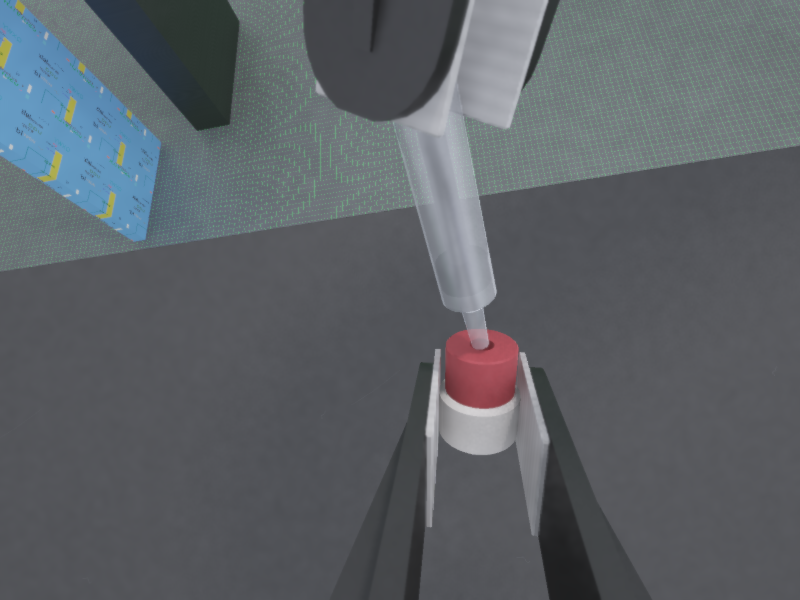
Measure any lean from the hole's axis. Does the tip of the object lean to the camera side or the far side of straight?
It leans to the far side, by 14°.

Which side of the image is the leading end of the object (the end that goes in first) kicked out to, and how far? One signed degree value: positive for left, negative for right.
-12°

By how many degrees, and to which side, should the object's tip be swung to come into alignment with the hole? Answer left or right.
12 degrees, left

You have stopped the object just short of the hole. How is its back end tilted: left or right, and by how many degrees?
Left, 12°

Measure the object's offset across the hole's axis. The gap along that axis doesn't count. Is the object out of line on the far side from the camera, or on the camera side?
On the camera side, 3.2 mm.
